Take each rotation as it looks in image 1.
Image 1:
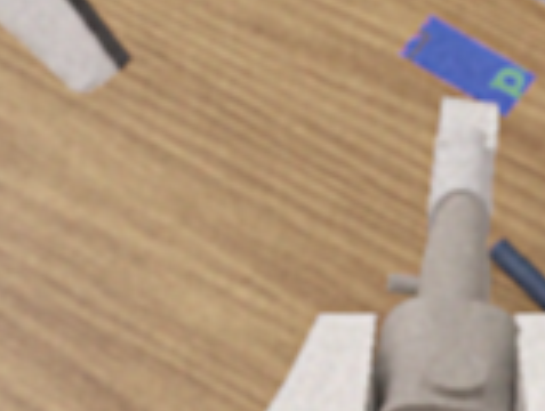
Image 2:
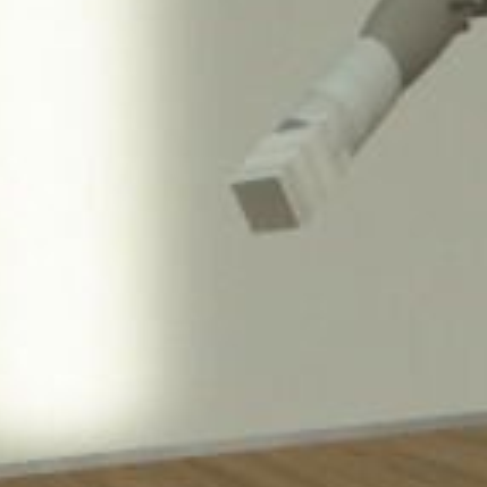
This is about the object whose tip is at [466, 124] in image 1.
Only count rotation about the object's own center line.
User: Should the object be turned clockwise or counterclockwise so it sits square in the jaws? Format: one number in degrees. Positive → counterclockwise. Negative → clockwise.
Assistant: +7.7
